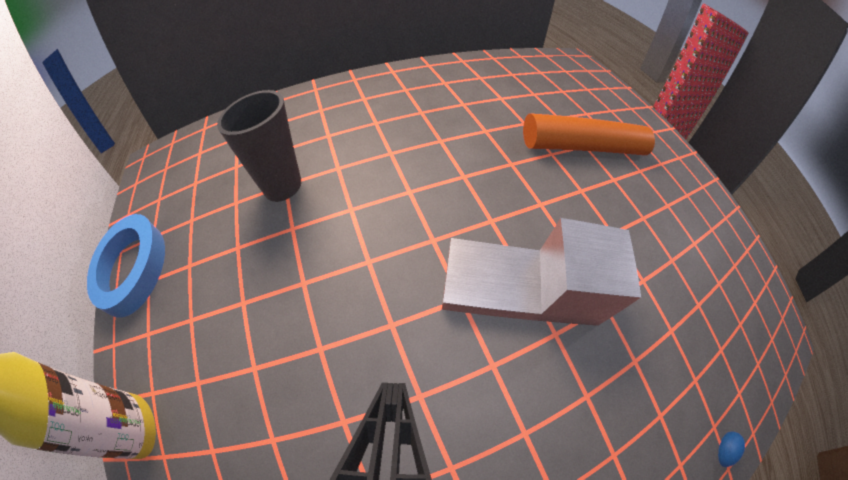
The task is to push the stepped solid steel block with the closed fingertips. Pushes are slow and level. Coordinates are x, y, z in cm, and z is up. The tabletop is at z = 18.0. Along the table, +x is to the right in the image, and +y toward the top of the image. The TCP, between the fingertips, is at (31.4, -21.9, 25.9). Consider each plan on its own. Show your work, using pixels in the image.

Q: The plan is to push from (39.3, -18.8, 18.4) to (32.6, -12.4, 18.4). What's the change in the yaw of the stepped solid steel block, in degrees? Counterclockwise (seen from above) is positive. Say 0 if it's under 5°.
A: Center of mass: (561, 277)
Path: (511, 354) to (418, 274)
Looking along the push, its line passes 6.5 cm left of the center of mass.
Pushing on the left turns it clockwise.
Answer: -10

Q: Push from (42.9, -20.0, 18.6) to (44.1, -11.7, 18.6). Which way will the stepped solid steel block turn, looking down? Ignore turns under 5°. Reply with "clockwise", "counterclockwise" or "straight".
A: Center of mass: (561, 277)
Path: (557, 365) to (555, 265)
Looking along the push, its line passes 0.5 cm right of the center of mass.
Pushing on the right turns it counterclockwise.
Answer: counterclockwise

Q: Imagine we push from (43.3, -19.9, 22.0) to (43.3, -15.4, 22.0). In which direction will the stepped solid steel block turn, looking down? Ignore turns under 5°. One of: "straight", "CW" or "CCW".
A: Center of mass: (561, 277)
Path: (583, 354) to (573, 291)
The line of the push goes through the center of mass.
That leaves almost no lever to turn it.
Answer: straight

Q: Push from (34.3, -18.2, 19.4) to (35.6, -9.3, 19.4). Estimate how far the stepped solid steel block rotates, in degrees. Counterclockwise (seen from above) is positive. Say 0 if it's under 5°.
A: Center of mass: (561, 277)
Path: (442, 345) to (456, 235)
Looking along the push, its line passes 8.3 cm left of the center of mass.
Pushing on the left turns it clockwise.
Answer: -33

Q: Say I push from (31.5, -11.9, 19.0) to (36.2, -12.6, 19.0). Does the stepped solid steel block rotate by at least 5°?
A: Center of mass: (561, 277)
Path: (405, 265) to (466, 274)
The line of the push goes through the center of mass.
That leaves almost no lever to turn it.
Answer: No
